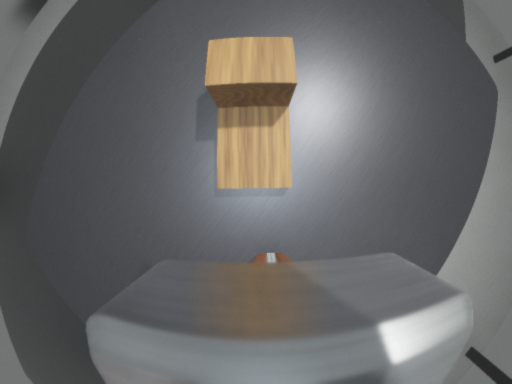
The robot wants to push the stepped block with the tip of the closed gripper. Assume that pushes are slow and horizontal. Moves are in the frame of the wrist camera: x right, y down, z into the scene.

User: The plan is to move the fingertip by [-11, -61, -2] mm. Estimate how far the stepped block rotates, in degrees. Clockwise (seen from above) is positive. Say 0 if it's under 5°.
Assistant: 0
